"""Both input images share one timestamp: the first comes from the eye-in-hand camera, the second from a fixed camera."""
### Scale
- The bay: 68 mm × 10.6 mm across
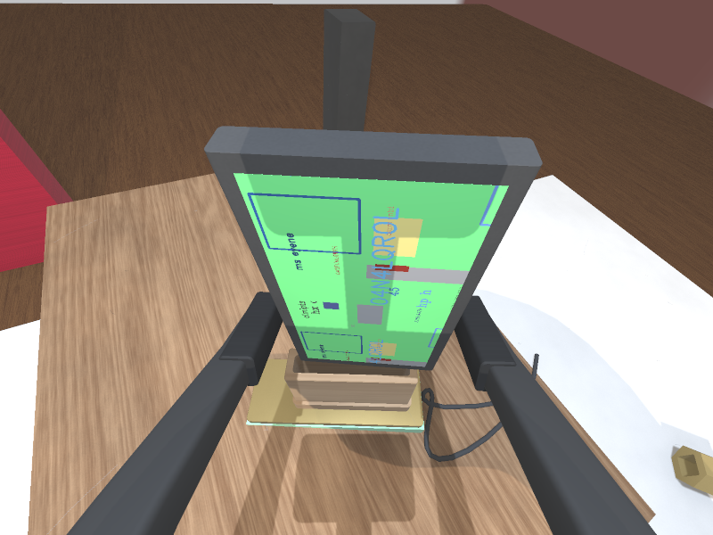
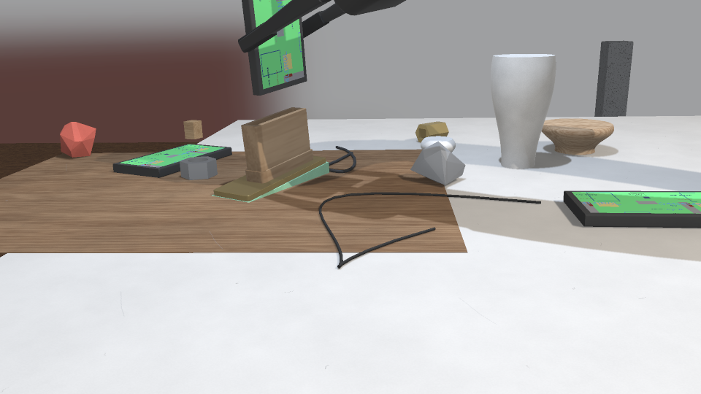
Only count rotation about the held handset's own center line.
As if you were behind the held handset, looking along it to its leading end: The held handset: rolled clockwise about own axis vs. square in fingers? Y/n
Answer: Yes
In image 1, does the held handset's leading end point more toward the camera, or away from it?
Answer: Away
